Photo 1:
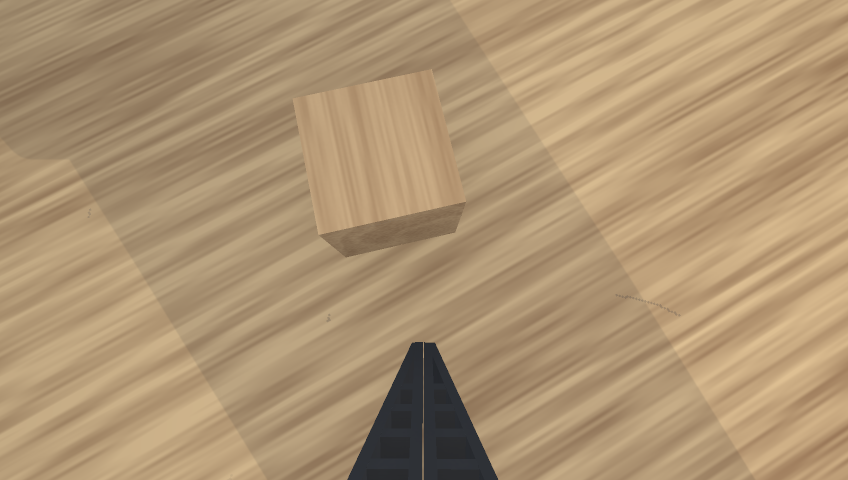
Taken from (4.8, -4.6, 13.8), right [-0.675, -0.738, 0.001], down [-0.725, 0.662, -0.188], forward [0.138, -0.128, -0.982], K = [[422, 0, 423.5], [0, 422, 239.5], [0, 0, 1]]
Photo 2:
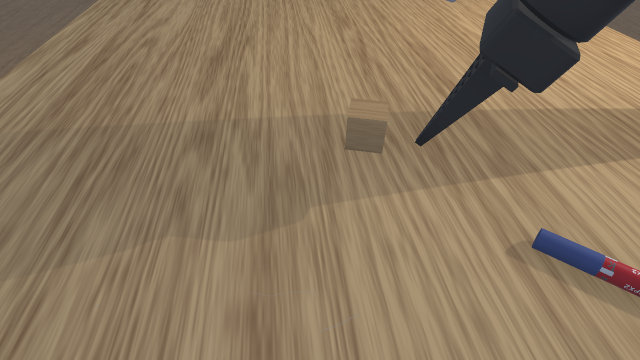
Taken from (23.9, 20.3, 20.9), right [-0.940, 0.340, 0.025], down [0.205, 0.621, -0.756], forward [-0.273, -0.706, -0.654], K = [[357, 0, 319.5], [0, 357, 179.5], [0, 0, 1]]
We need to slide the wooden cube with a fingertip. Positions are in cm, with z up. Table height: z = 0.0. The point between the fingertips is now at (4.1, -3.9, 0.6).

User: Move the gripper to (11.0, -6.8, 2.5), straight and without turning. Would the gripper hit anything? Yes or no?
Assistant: Yes
